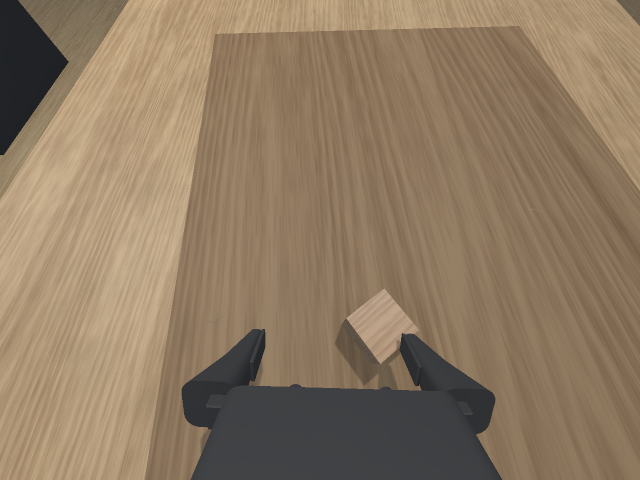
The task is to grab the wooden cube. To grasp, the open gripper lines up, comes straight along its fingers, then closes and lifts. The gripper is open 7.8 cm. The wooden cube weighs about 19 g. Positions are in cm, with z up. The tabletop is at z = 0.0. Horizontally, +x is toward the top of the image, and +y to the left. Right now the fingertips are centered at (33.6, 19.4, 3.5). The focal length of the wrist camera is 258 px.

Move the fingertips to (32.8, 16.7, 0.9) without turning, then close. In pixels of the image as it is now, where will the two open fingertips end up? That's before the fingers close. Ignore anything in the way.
(313, 353) and (432, 357)

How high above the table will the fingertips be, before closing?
0.9 cm

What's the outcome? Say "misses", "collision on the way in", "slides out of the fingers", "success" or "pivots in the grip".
slides out of the fingers

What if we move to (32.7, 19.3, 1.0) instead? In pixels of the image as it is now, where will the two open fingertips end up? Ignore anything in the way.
(272, 354) and (392, 357)

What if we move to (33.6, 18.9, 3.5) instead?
(275, 337) and (410, 341)

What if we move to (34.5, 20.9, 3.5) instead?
(242, 321) and (374, 325)

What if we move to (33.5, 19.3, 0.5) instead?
(274, 342) and (388, 345)

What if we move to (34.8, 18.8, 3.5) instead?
(278, 314) and (408, 318)

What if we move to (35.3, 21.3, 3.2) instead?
(238, 308) and (364, 311)

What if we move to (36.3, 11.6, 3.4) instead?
(394, 291) and (517, 294)
